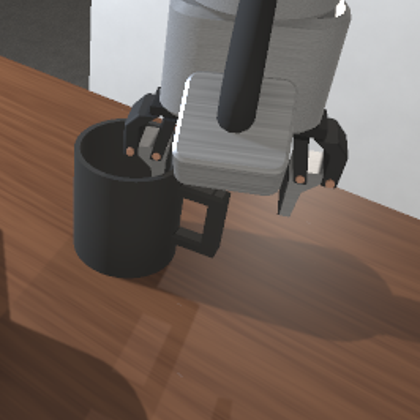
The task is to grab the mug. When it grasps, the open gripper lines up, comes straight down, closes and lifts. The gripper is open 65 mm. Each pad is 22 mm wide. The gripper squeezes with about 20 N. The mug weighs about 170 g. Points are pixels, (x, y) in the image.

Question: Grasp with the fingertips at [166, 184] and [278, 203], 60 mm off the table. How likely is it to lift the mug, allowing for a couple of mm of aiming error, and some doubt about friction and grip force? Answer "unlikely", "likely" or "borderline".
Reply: borderline
